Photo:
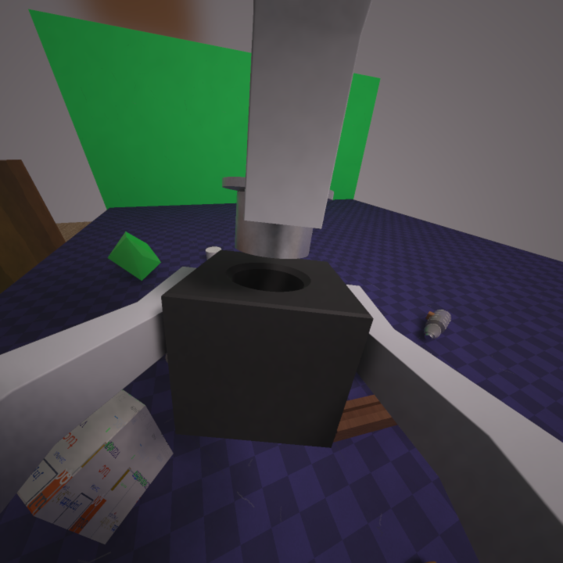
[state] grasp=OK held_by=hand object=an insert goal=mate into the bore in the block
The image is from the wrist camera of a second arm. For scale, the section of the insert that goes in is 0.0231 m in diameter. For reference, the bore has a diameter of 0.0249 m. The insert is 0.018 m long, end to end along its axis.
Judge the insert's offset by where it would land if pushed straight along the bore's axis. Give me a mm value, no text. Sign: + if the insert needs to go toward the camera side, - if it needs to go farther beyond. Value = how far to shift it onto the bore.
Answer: -2
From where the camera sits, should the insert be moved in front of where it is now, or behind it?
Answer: behind
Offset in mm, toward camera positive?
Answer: 2 mm
